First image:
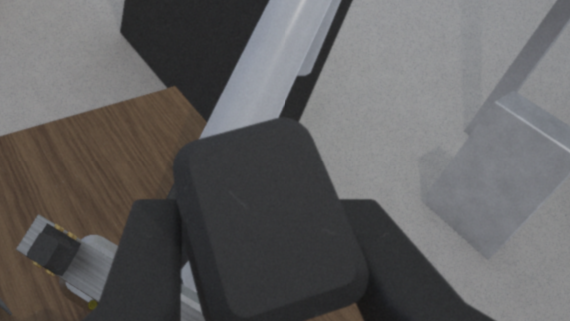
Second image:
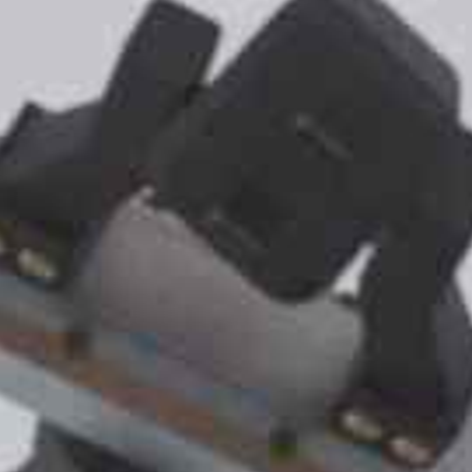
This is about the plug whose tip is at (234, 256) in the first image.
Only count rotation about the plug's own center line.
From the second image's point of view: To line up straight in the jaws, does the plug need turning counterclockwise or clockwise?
Counterclockwise

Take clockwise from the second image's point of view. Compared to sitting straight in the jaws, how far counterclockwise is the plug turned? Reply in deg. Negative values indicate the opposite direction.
-16

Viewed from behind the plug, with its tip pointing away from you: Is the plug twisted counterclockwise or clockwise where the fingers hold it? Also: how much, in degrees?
16° counterclockwise

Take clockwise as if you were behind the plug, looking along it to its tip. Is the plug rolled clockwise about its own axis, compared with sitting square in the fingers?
No

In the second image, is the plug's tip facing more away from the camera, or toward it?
Toward
